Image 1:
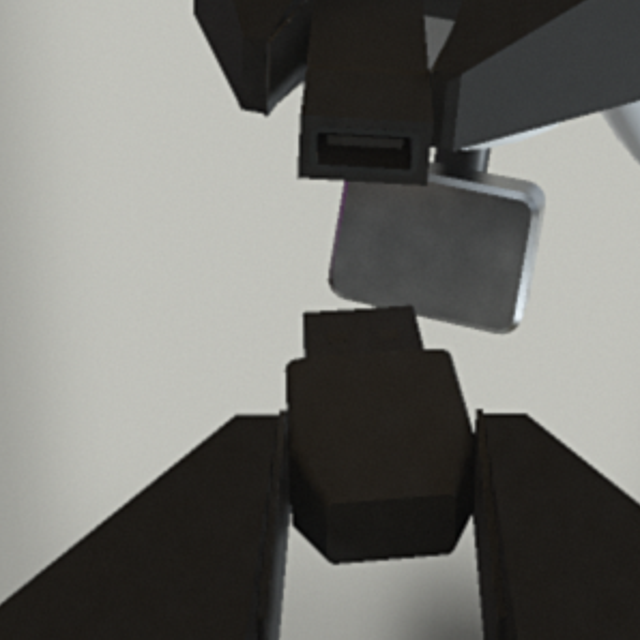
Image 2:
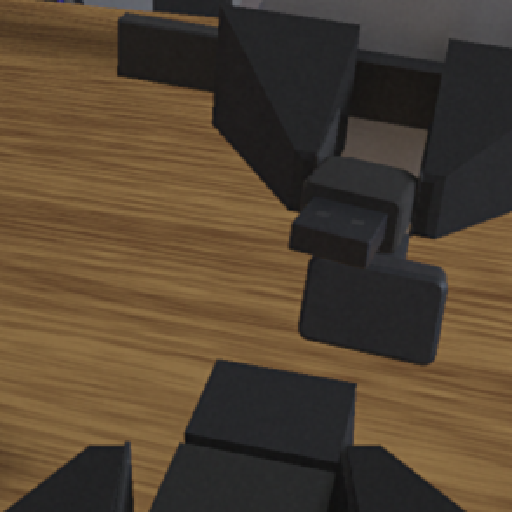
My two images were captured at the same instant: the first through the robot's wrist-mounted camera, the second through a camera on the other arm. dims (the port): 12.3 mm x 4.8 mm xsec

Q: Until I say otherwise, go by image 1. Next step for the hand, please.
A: Tilt the gripped USB plug's back end 6° left and 8° away from the camera, pivoting on its tip. Roll it 4° clockwise, as seen from its back end. Move the gripped USB plug 4.7 mm toward the camera. Then guide it straight in.

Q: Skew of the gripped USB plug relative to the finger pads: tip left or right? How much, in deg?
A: 6° left

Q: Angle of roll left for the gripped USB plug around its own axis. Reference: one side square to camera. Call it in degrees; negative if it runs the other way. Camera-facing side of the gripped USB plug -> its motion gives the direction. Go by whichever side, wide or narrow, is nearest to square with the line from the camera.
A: -7
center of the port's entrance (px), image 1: (364, 151)
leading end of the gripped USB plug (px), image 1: (358, 325)
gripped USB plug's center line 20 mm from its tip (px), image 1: (377, 442)
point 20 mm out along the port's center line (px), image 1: (362, 242)
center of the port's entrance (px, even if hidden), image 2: (285, 402)
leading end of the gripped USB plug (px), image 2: (328, 246)
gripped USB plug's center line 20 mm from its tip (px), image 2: (360, 200)
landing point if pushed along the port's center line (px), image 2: (285, 370)
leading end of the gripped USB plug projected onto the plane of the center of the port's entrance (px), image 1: (362, 182)

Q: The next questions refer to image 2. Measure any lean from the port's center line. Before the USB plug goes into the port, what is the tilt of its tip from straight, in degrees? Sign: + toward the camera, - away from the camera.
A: +7°

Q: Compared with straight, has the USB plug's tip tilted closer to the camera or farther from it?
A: Closer to the camera.
